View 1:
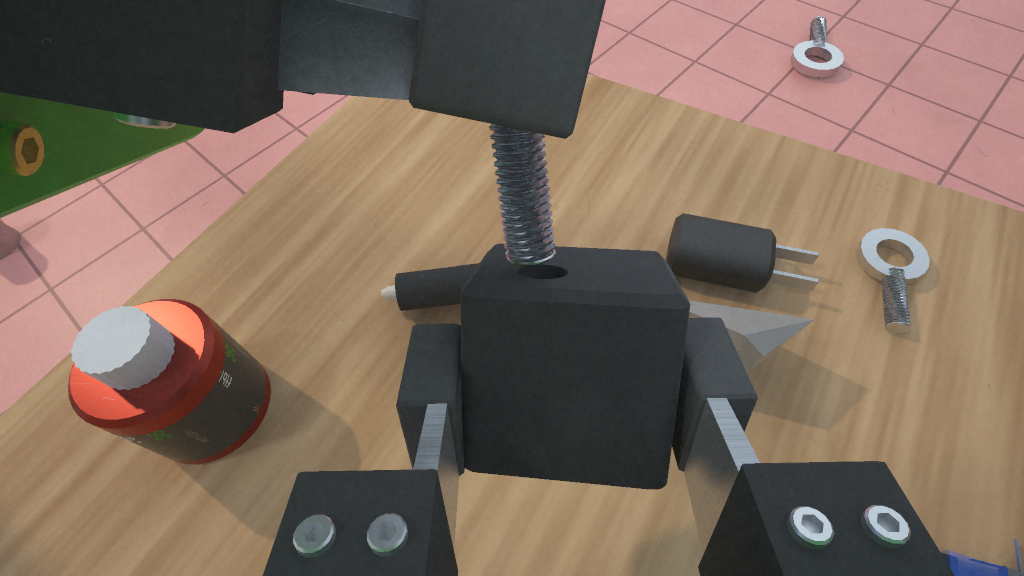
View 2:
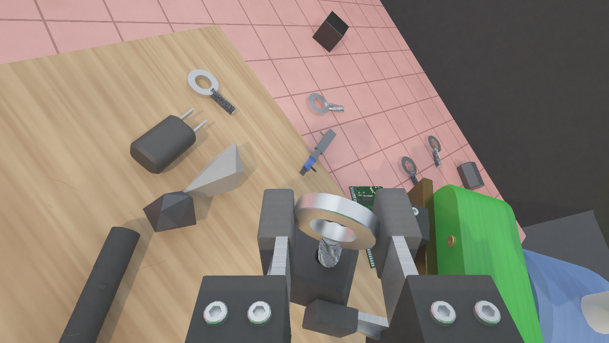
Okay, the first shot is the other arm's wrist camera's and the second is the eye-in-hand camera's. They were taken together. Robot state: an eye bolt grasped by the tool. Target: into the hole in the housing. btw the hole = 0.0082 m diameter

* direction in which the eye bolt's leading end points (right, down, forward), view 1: [0.12, 0.90, 0.42]
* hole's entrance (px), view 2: x=325, y=255
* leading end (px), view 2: x=328, y=257
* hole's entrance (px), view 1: x=542, y=271
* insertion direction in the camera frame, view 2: [0.11, 0.64, 0.76]
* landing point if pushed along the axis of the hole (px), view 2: x=329, y=260
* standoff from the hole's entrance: 2.9 mm
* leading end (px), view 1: x=531, y=256
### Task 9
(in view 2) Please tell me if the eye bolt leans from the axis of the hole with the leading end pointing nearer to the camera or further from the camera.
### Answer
further
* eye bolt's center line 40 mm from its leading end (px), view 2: x=336, y=215
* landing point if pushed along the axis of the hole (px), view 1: x=530, y=274
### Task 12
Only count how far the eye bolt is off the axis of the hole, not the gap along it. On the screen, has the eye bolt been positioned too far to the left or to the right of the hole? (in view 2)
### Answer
It has been positioned too far to the right.
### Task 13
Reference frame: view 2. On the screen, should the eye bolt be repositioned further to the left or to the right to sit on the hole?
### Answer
It should be repositioned further to the left.
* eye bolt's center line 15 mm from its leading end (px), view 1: x=520, y=161
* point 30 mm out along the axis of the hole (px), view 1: x=550, y=72
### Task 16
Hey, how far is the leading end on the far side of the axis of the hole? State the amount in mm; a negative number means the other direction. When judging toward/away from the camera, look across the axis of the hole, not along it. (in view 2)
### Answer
-2.4
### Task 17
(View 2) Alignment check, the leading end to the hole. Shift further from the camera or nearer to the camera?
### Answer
further
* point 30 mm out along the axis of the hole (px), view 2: x=319, y=213
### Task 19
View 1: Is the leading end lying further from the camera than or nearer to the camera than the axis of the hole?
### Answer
nearer
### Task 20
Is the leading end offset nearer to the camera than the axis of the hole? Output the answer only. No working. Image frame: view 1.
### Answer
yes
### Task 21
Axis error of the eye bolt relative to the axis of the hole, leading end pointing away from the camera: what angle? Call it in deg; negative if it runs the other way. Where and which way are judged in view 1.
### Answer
7
